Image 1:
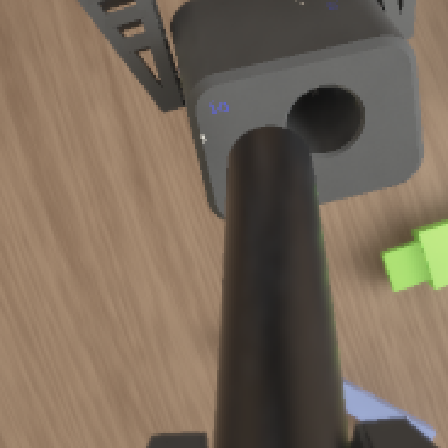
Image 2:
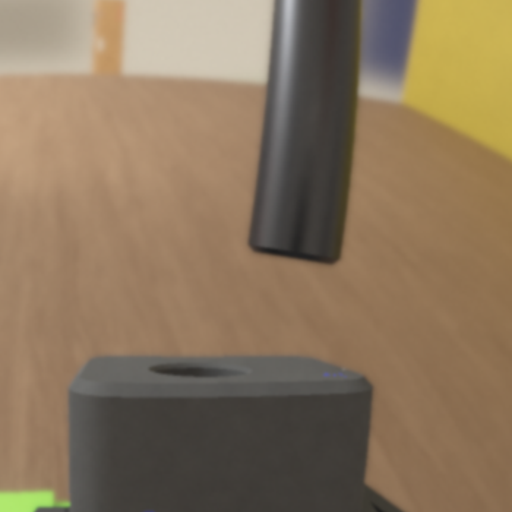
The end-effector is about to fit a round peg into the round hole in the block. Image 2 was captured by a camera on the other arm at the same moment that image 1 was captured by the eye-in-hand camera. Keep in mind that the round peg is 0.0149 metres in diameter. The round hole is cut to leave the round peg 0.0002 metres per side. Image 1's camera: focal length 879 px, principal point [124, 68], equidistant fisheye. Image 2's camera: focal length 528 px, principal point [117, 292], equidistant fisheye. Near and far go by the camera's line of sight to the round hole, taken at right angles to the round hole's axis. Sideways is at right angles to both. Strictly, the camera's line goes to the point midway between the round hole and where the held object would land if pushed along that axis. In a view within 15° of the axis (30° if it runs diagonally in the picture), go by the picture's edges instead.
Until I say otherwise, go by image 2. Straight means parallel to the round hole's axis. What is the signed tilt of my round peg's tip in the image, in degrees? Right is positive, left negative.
-9°
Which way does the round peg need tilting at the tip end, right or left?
Right
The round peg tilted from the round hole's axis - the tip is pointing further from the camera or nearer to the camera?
Further
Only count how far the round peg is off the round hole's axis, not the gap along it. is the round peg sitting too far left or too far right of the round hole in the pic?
too far right
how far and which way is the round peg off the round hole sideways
14 mm right
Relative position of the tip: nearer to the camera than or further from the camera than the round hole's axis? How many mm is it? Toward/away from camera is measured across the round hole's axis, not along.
Nearer, 3 mm
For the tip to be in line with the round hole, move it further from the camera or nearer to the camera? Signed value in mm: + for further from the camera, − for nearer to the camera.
3
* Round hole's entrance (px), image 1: [325, 122]
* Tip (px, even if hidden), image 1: [269, 161]
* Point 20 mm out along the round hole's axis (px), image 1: [350, 177]
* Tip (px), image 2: [292, 258]
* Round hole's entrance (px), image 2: [200, 369]
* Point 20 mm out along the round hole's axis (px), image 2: [201, 245]
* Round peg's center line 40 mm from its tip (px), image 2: [317, 17]
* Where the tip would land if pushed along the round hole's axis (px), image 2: [291, 373]
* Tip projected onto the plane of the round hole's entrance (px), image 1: [253, 113]
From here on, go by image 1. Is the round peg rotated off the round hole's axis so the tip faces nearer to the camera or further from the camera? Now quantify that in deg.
Further, 8°
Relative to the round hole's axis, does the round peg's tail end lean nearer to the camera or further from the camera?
Nearer
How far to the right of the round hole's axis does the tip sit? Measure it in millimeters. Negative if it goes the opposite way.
-12
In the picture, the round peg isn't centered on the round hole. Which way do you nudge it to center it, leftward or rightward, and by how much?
Rightward, 12 mm
